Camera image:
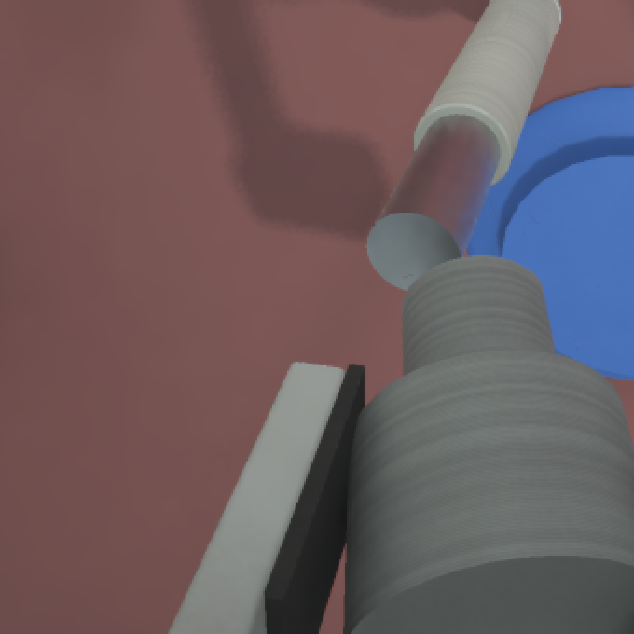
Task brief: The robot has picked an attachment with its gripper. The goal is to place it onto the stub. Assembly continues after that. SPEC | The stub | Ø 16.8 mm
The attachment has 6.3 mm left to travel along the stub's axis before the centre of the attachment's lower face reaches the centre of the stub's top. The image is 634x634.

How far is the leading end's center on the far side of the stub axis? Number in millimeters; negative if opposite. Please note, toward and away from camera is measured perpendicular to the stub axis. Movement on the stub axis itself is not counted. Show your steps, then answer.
Leading end at (473, 304), stub at (413, 253)
Gap along the axis ≈ 6.3 mm
Pushed straight on, it lands at (481, 281)
Its miss has a component of 0.5 px further from the camera
Scale that way ≈ 4.56 px/mm
Offset = 0.5 / 4.56 = 0.1 mm
Answer: 0.1
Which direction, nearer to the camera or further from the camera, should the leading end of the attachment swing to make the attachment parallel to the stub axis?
further
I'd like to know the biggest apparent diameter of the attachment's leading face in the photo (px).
143 px
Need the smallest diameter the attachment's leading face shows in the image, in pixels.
95 px
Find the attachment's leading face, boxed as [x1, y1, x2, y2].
[401, 254, 543, 350]
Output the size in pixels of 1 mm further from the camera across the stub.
4.6
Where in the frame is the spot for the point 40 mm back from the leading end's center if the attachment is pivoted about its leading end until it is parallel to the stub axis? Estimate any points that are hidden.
(404, 513)
